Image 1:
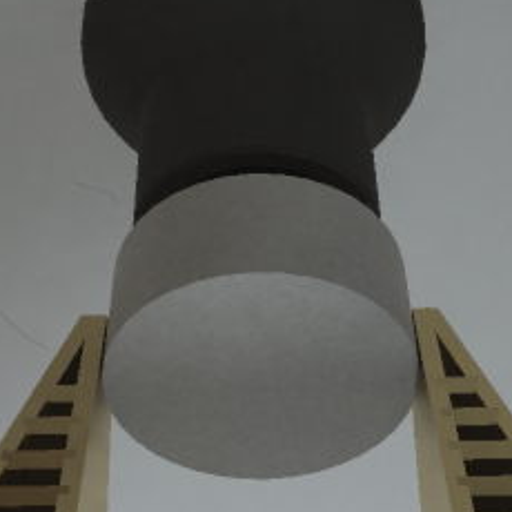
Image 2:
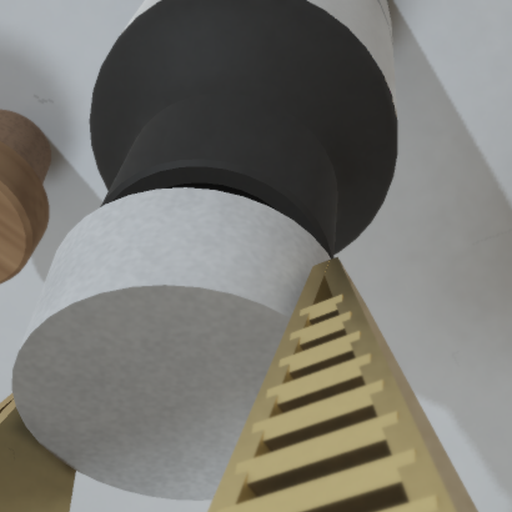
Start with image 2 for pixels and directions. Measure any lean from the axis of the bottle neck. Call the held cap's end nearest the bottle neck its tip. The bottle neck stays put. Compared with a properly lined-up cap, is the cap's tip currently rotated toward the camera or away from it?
The tip is rotated 4° toward the camera.

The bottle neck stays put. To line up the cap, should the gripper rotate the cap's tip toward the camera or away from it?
Rotate the tip 4° away from the camera.

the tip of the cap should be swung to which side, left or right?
right

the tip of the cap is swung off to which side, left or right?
left

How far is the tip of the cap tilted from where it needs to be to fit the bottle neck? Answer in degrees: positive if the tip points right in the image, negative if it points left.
-4°
